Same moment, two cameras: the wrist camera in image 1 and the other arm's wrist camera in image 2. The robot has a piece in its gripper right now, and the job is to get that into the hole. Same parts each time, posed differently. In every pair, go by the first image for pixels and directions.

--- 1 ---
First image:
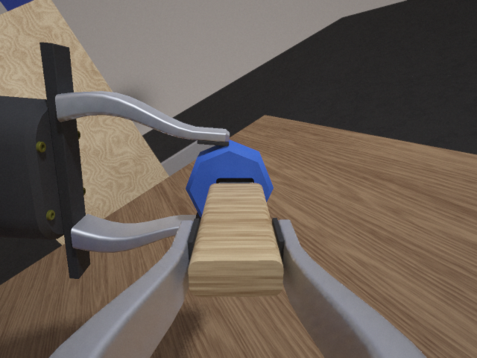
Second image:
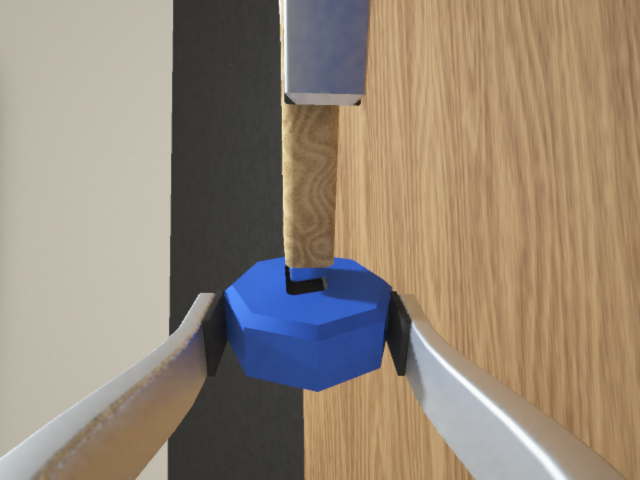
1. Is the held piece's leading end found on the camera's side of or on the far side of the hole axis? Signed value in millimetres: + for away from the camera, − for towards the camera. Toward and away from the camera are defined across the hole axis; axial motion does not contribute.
0.2

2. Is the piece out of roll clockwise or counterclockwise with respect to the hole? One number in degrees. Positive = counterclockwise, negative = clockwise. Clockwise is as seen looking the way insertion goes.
0

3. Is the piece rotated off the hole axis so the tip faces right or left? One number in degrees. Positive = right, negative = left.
0

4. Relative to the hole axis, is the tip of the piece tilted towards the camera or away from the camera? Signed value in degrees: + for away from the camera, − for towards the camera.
0

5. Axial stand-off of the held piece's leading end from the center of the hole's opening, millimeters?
3.0 mm

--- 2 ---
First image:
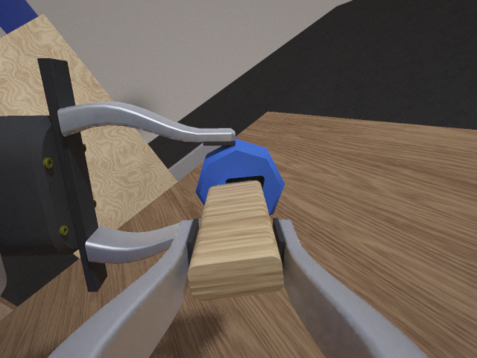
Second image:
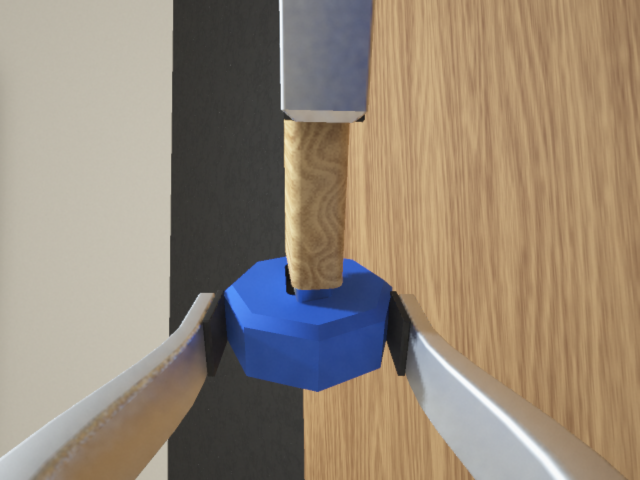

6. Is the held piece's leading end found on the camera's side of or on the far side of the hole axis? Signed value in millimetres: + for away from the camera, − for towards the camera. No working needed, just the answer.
1.2

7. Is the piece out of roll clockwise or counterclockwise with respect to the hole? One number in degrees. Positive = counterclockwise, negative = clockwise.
2

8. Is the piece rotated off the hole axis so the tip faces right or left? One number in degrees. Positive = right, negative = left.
0

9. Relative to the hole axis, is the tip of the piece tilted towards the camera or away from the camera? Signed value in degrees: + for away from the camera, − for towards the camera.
0

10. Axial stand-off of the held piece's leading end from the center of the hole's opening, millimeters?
0.2 mm
